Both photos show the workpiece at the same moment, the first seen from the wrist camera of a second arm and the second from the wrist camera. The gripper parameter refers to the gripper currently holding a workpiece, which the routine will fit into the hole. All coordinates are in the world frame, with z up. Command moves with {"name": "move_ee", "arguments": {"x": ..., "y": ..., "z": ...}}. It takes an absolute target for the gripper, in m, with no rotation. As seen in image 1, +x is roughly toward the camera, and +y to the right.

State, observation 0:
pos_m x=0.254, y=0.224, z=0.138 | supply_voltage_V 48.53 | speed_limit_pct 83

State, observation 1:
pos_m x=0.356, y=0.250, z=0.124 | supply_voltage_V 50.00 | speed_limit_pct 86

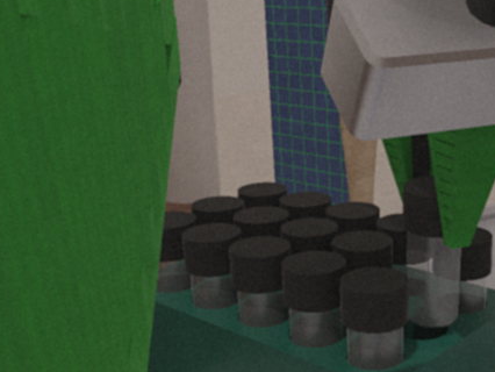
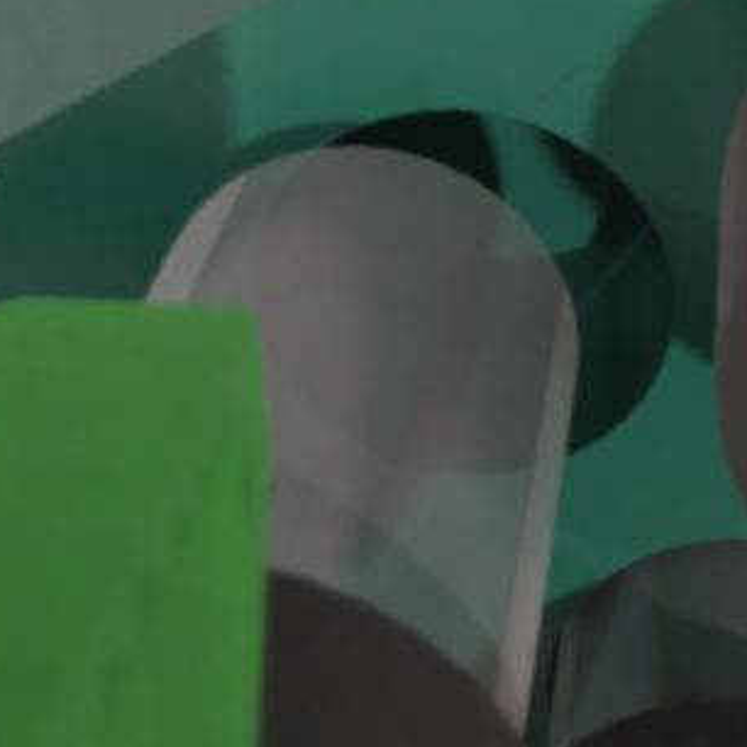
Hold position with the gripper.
{"name": "move_ee", "arguments": {"x": 0.356, "y": 0.250, "z": 0.124}}
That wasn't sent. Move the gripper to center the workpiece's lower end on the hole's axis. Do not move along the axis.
{"name": "move_ee", "arguments": {"x": 0.356, "y": 0.247, "z": 0.124}}
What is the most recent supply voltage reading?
50.00 V
